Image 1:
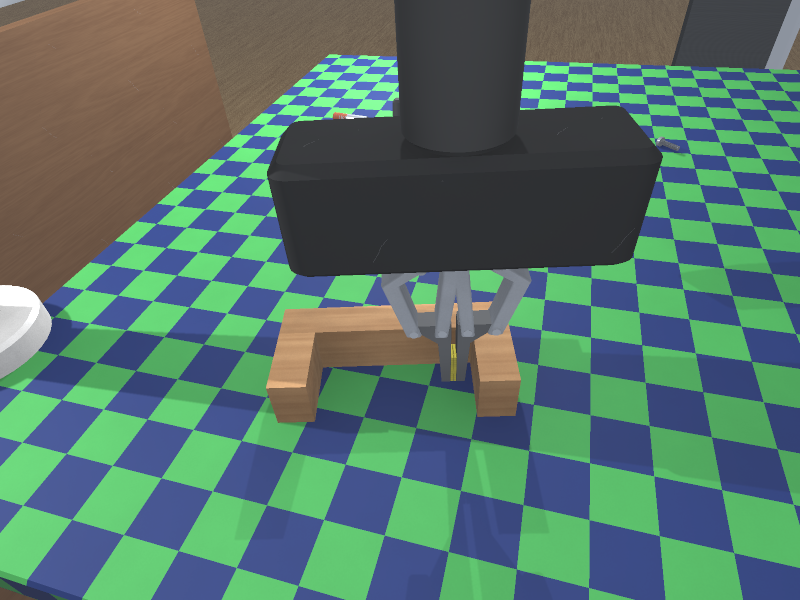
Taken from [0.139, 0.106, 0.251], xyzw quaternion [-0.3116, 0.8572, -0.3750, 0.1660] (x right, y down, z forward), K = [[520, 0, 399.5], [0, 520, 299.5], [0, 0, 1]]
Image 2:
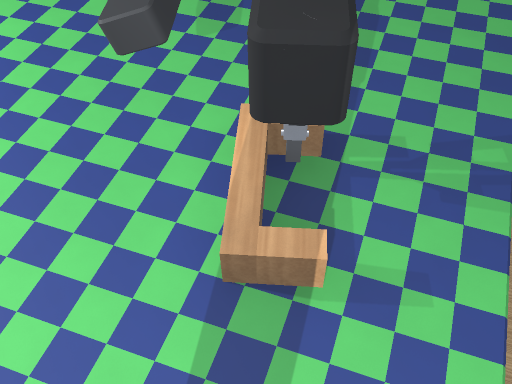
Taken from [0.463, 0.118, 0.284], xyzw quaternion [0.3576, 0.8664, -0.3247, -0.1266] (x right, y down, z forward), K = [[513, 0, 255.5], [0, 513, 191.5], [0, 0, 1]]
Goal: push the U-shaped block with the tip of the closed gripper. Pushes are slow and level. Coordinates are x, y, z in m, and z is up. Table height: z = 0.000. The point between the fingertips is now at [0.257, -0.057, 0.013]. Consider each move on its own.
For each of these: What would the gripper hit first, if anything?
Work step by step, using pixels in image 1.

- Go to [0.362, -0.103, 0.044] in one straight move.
Path of the gripper's tip: [452, 374] to [372, 233]
Height above the table: 0.013 m to 0.044 m
After 0.016 m, a finger hits the U-shaped block at [451, 327].
Answer: The U-shaped block

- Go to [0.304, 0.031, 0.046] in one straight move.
Path of the gripper's tip: [452, 374] to [272, 390]
Height above the table: 0.013 m to 0.046 m
Nothing is in the way.
Answer: Nothing
